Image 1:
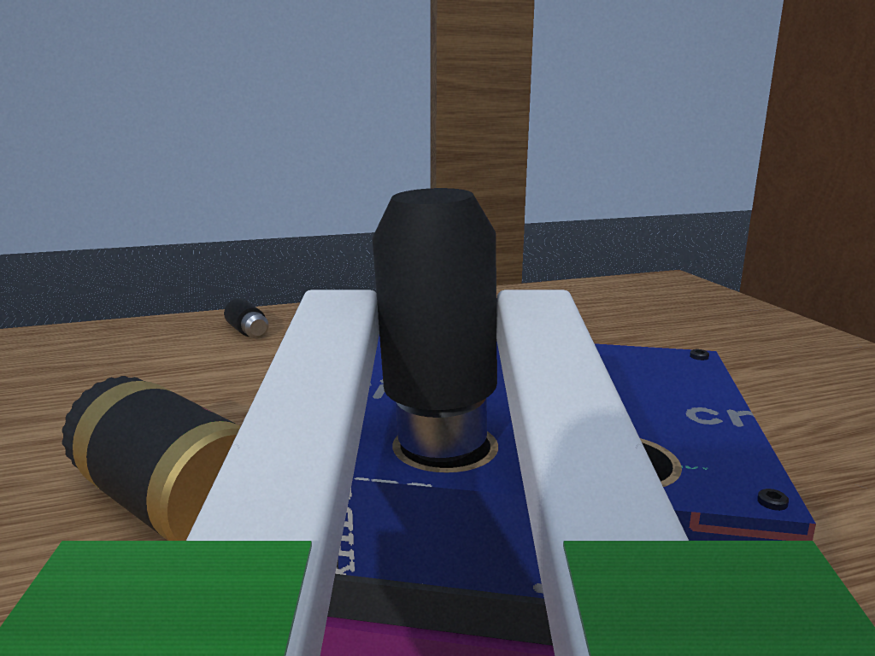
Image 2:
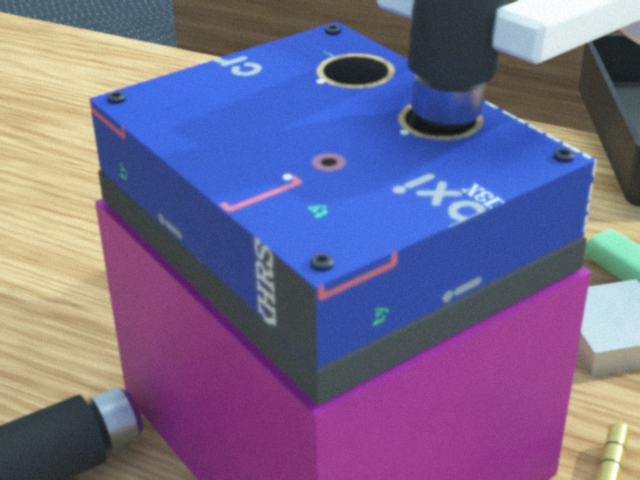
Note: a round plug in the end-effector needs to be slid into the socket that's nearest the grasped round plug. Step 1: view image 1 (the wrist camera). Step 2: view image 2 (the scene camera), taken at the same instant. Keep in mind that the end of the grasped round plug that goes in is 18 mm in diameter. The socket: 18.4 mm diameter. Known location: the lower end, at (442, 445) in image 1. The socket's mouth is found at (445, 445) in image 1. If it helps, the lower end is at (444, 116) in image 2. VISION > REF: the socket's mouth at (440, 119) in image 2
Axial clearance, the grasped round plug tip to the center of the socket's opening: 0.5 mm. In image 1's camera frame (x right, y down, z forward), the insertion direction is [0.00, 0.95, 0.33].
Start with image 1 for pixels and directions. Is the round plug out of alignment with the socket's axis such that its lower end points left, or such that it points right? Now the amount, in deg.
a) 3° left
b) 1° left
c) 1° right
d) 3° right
d
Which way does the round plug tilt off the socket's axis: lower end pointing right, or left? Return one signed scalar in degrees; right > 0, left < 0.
3
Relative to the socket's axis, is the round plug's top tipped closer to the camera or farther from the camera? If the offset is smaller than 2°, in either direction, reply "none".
closer
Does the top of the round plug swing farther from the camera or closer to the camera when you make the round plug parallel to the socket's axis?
farther
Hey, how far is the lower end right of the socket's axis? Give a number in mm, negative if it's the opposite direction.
-1
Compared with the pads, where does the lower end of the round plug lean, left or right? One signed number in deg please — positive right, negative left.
2
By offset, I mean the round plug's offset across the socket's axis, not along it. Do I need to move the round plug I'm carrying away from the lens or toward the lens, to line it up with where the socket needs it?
I need to move it away from the lens.
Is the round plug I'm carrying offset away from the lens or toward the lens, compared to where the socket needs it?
It's offset toward the lens.
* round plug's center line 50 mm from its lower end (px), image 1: (432, 199)
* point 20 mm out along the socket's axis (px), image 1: (446, 353)
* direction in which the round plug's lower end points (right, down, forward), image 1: [0.04, 0.93, 0.37]
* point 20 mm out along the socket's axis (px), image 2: (444, 46)
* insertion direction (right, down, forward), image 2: [0.01, 0.82, 0.57]
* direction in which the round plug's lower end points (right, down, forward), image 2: [-0.05, 0.82, 0.57]
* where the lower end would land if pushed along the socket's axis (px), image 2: (444, 118)
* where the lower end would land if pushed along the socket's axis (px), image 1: (442, 447)
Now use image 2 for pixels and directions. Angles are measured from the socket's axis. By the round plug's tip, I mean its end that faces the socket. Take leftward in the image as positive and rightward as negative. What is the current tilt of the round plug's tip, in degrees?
4°
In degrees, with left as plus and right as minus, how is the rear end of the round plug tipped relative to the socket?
-4°
